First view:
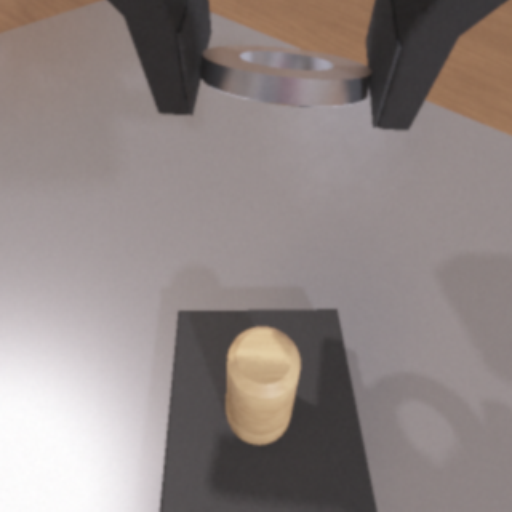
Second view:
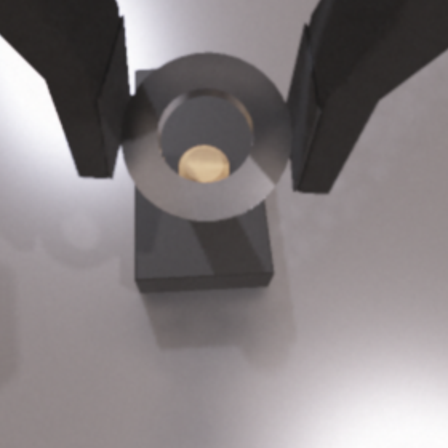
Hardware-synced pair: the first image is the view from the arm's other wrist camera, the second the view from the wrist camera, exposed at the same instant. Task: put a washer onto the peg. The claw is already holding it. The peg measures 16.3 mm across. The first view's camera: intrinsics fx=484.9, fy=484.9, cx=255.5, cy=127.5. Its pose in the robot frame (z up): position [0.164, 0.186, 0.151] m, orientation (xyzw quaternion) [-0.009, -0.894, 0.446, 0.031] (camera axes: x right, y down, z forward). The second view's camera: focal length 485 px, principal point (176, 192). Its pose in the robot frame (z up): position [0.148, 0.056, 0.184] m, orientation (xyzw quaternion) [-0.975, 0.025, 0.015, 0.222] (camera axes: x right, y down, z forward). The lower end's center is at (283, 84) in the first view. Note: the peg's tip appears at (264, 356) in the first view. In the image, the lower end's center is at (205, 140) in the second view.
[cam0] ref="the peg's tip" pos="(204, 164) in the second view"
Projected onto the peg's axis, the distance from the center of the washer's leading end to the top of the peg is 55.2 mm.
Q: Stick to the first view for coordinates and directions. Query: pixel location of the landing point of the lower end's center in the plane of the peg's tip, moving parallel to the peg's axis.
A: (266, 263)

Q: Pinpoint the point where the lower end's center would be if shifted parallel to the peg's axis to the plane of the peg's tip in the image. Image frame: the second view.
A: (203, 237)

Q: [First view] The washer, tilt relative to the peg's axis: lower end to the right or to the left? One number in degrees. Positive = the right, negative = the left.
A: -1

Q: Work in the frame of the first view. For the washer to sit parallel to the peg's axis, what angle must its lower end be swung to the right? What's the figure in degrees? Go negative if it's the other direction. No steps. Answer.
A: +1

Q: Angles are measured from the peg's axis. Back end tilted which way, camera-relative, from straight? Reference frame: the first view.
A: Away from the camera.

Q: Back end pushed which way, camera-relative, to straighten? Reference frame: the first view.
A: Toward the camera.

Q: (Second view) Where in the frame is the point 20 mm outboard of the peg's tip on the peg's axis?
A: (204, 130)

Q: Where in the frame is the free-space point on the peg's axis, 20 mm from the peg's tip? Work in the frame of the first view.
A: (270, 303)

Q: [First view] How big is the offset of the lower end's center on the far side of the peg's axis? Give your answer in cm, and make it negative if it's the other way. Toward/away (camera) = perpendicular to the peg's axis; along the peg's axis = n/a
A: +2.5

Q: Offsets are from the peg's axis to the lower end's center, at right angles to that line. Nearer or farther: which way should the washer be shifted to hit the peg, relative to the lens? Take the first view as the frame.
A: Nearer

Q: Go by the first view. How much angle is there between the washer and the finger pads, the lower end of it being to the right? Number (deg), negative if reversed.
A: -3

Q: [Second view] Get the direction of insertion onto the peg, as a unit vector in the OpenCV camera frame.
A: [0.04, 0.43, 0.90]

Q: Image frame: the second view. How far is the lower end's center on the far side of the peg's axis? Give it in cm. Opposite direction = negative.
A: -2.5

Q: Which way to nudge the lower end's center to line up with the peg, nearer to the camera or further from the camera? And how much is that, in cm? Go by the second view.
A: further, 2.5 cm

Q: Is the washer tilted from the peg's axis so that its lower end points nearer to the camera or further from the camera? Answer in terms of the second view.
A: further
